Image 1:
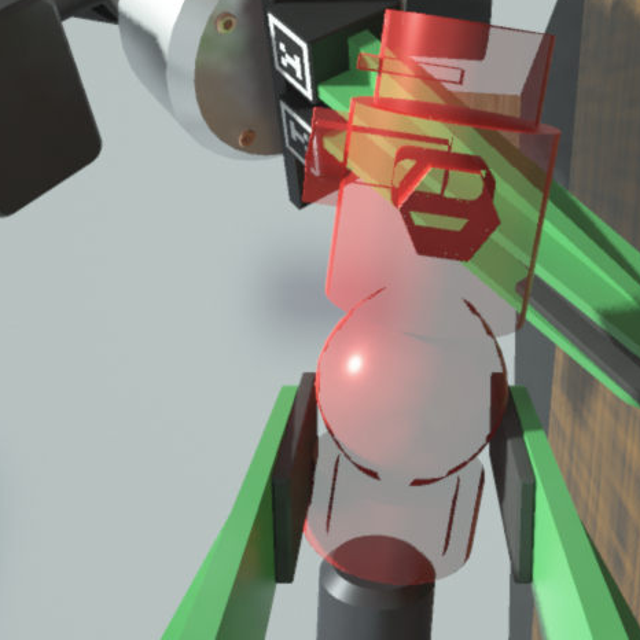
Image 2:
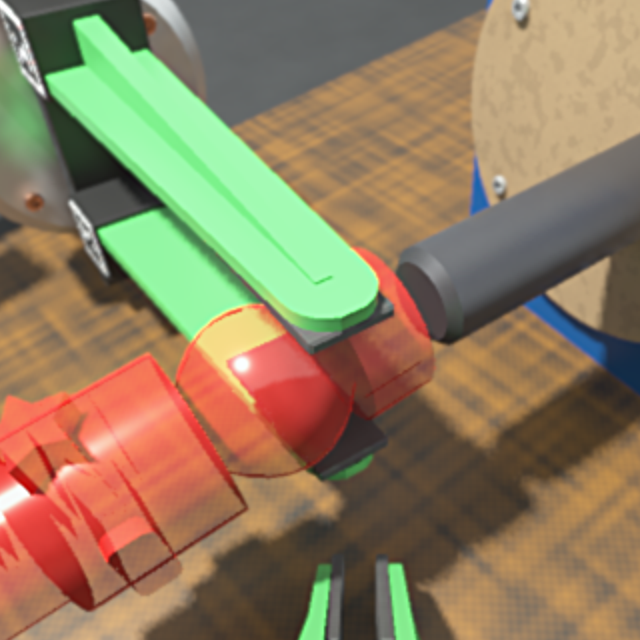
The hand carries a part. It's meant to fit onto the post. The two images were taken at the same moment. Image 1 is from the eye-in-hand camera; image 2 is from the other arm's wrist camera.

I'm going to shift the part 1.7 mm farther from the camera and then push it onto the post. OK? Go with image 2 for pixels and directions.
No. That move goes the wrong way. Tilt the part's back end 3.3° up in the image and 3.8° closer to the camera, pivoting on its leading end. Move the part 1.7 mm closer to the camera. Then push it straight on.
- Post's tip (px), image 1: (378, 561)
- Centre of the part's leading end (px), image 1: (387, 531)
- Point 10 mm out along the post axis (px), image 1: (381, 505)
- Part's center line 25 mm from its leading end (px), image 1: (411, 387)
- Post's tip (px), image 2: (420, 302)
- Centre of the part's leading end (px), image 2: (388, 317)
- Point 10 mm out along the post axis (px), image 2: (374, 326)
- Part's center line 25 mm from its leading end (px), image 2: (269, 390)
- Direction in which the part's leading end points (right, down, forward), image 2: [0.81, -0.53, 0.24]
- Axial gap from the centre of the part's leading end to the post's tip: 6.2 mm
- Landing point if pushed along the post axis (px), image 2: (415, 303)
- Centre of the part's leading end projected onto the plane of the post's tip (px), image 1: (385, 566)
